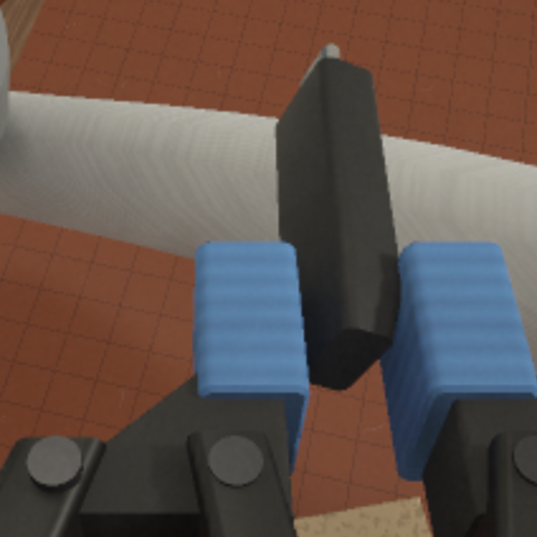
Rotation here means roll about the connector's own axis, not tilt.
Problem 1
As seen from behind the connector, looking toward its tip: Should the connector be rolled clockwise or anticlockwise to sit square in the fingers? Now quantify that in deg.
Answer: 23° anticlockwise
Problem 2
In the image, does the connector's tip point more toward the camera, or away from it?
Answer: Away
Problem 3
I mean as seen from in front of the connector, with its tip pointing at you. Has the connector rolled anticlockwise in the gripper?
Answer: Yes
